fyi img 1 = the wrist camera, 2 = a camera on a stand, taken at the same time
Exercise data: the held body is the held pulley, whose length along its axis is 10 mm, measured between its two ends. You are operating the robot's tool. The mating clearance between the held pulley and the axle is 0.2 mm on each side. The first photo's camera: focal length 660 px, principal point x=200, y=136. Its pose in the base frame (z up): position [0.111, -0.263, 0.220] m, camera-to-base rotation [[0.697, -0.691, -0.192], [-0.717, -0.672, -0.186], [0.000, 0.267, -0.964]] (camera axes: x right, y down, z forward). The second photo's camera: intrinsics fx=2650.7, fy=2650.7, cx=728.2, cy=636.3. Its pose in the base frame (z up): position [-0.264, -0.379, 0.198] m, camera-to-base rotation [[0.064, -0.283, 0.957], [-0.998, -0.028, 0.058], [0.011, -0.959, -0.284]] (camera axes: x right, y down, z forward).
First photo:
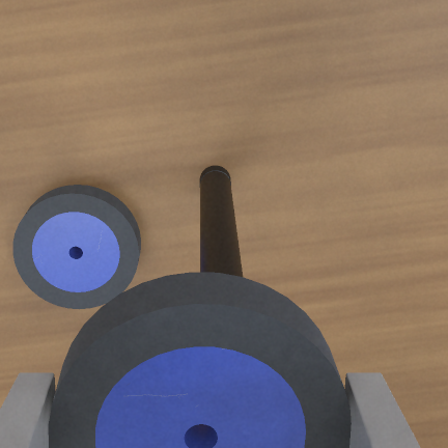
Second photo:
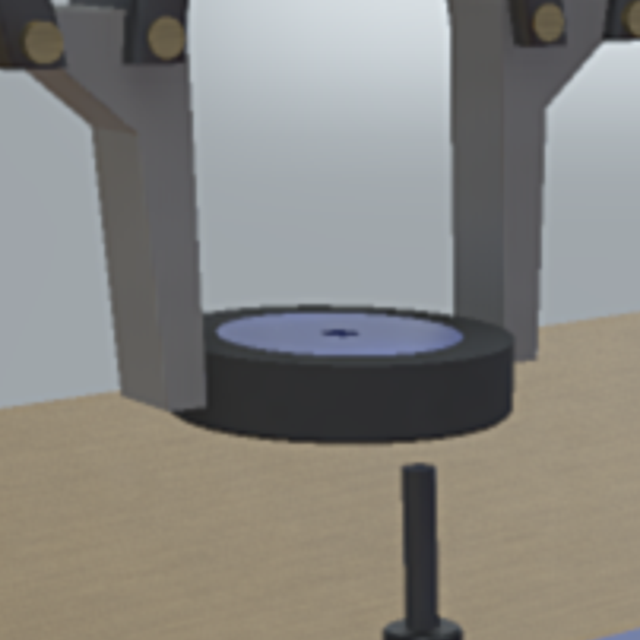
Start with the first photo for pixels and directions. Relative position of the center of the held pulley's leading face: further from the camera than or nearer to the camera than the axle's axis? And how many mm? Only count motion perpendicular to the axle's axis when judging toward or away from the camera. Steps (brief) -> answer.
The first photo: leading end at x=198, y=393, axle at x=230, y=415
The second photo: leading end at x=340, y=409, axle at x=418, y=467
Let g be the gap along the axis, d the offset away from the first photo's camera, and s the offset to the right in the first photo
s ≈ -5.2 mm
In the first photo it looks -3.5 mm out along the axis: 0.62 g + 0.78 d + 0.03 s = -3.5
In the second photo it looks 7.4 mm out along the axis: 0.97 g - 0.18 d + 0.13 s = 7.4
Solving: g = 6.6 mm, d = -9.5 mm
Answer: 9.5 mm nearer

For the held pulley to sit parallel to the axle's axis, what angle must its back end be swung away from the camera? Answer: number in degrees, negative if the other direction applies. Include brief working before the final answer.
If it were straight, the held pulley would be seen about 37° from end-on
It's seen about 38° from end-on
Its back end leans 38 - 37 = 1° further from the camera, so its leading end points nearer to the camera
Answer: -1
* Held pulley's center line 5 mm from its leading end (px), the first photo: x=199, y=415
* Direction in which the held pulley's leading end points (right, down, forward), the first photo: [-0.03, -0.28, 0.96]
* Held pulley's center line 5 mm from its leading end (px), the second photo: x=340, y=370
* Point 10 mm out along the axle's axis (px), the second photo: x=416, y=389
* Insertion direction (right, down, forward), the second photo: [-0.01, 0.96, 0.28]
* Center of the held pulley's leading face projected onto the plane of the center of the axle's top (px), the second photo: x=341, y=460
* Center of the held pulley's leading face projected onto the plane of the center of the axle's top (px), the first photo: x=198, y=368

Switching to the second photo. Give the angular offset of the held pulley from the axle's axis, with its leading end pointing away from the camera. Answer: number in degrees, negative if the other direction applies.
0

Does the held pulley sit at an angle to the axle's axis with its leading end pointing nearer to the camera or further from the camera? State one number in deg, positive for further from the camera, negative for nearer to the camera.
0
